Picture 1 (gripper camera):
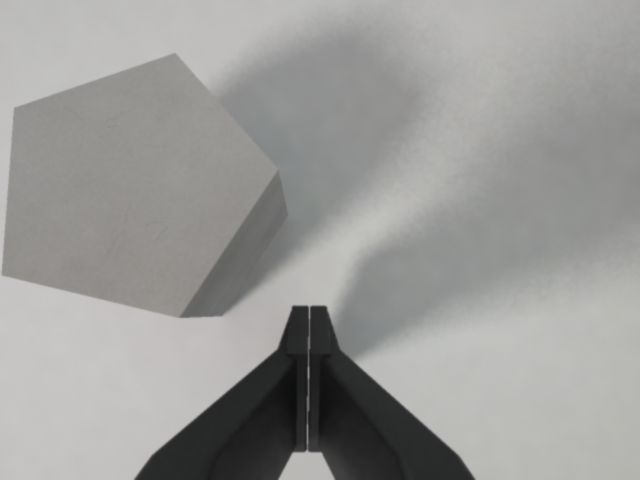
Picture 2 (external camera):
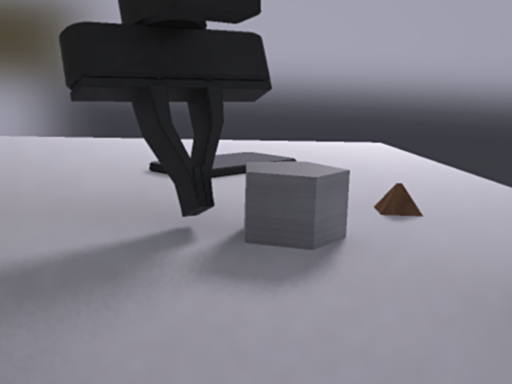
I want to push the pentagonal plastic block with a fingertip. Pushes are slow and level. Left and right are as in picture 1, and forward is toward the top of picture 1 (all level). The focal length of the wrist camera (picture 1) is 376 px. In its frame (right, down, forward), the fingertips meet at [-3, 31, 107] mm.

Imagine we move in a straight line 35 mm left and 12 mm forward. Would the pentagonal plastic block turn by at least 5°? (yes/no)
yes
